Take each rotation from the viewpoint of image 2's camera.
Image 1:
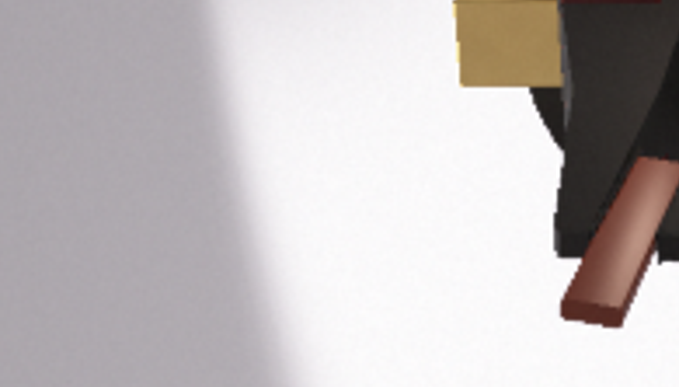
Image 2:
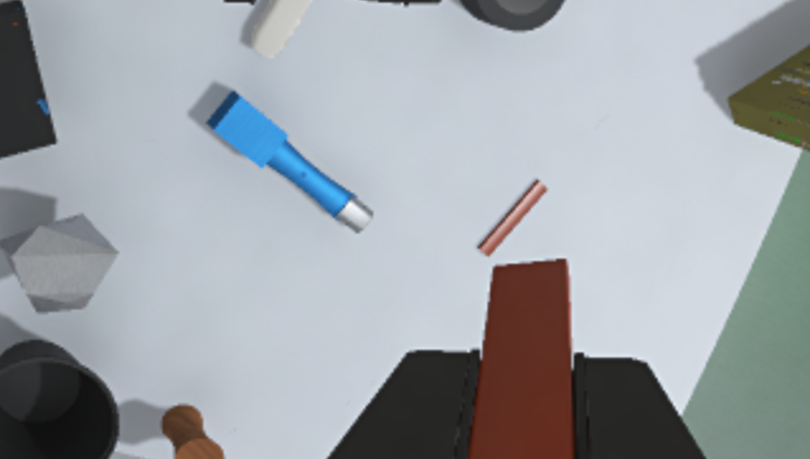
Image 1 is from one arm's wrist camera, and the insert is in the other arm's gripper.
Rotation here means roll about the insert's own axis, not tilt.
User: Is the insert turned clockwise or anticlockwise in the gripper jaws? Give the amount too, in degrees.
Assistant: 9° anticlockwise
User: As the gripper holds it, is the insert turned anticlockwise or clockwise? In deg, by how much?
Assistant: 9° anticlockwise
